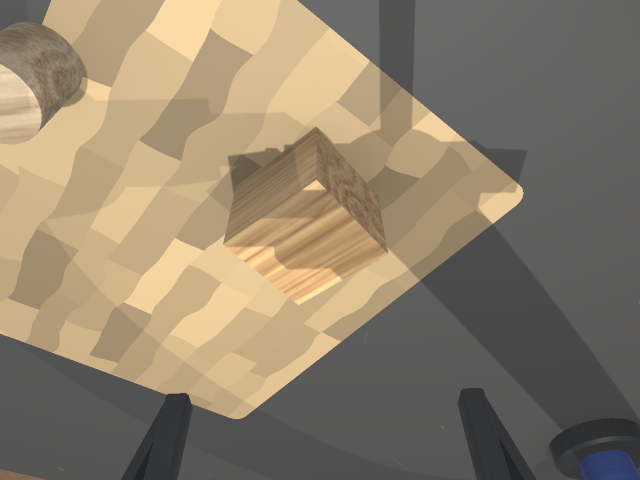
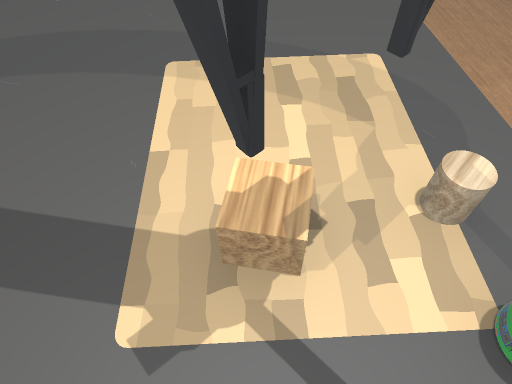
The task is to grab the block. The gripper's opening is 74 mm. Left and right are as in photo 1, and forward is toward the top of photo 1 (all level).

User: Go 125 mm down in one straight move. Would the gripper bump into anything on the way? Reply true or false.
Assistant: false
